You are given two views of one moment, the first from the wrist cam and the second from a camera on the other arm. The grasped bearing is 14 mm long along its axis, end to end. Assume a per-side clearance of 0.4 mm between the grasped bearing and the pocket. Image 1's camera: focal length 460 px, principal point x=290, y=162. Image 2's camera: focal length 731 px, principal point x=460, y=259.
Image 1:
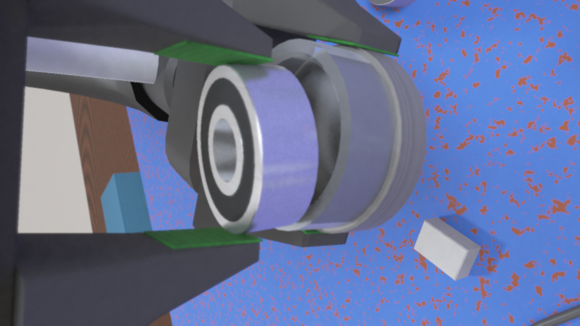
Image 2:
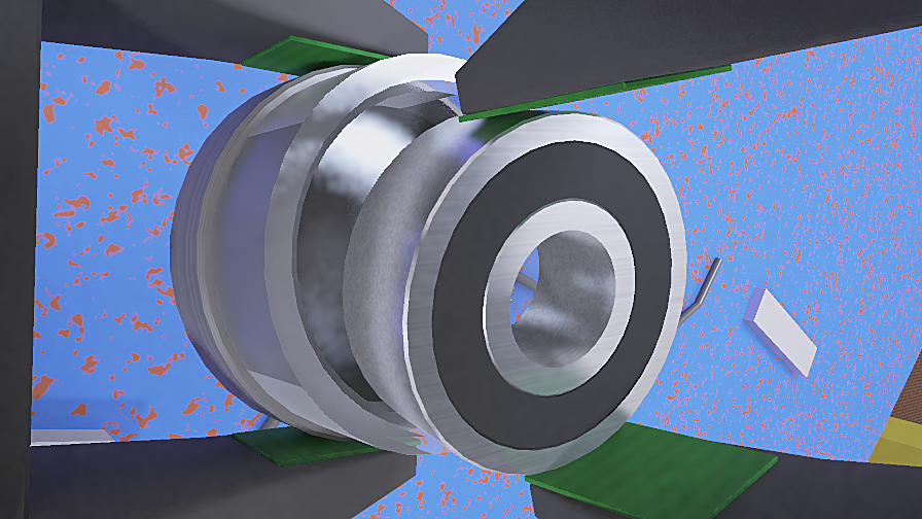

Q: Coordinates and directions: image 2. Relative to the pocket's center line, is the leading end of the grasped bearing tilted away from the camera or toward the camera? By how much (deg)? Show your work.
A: If it were straight, the grasped bearing would be seen about 42° from end-on
It's seen about 38° from end-on
Its rear end leans 42 - 38 = 4° toward the camera, so its leading end points away from the camera
So: away, 4°
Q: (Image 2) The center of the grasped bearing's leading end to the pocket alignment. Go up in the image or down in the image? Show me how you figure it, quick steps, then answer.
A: Leading end at x=491, y=275, pocket at x=450, y=255
Gap along the axis ≈ 4.4 mm
Pushed straight in, it lands at x=468, y=274
Its miss has a component of 18.9 px down in the image
Scale that way ≈ 7.78 px/mm
Offset = 18.9 / 7.78 = 2.4 mm
So: up
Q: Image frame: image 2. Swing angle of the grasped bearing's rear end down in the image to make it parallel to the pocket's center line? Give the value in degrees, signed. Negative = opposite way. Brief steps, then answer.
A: Leading end at x=491, y=275
10 mm back along its center line: x=543, y=292
If it were straight, that would be at x=550, y=278
The difference has a component of 14.0 px down in the image
At about 8.74 px/mm, that's 14.0 / 8.74 = 1.6 mm
Its rear end leans asin(1.6 / 10) = 9° that way, so its leading end points up in the image
So: -9
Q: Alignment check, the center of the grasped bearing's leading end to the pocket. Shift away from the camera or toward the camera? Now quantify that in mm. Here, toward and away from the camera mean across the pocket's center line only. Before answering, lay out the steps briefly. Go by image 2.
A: Image 2: leading end at x=491, y=275, pocket at x=450, y=255
Image 1: leading end at x=274, y=146, pocket at x=283, y=135
Let g be the gap along the axis, d the offset away from image 2's camera, and s the offset downward in image 2
s ≈ 2.4 mm
In image 2 it looks 5.3 mm out along the axis: 0.63 g + 0.78 d - 0.02 s = 5.3
In image 1 it looks 2.1 mm out along the axis: 0.81 g - 0.57 d + 0.14 s = 2.1
Solving: g = 4.5 mm, d = 3.3 mm
So: toward, 3.3 mm
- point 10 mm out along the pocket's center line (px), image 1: x=251, y=132
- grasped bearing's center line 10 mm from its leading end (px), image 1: x=238, y=149
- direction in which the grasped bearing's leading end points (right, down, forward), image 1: [0.87, -0.09, 0.49]
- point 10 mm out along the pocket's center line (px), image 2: x=503, y=256
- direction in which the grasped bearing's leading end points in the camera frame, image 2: [-0.56, -0.17, 0.81]
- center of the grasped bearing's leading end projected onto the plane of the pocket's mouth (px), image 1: x=288, y=147
